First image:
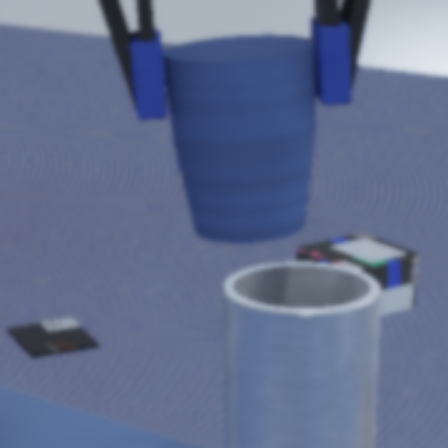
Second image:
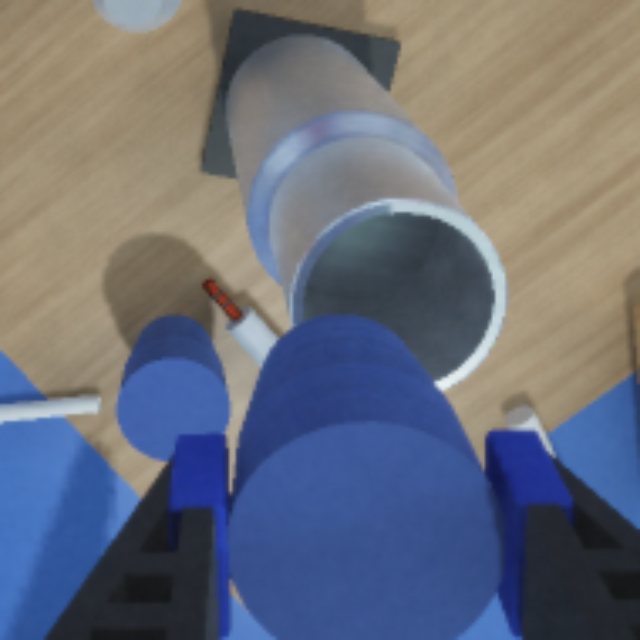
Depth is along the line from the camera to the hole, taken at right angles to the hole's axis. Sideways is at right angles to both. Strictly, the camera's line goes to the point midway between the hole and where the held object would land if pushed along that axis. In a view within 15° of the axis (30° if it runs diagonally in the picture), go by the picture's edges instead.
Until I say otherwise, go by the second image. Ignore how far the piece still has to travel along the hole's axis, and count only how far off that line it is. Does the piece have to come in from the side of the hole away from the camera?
Yes
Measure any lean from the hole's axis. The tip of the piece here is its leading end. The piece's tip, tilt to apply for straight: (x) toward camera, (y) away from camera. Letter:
x
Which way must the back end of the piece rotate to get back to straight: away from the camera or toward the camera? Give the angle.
Away from the camera, 2°
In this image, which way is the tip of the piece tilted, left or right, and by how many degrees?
Right, 3 degrees
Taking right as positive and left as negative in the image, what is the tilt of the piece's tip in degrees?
3°
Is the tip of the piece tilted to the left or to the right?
The tip is tilted to the right.
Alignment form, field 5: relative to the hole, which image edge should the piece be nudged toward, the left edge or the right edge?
Right edge
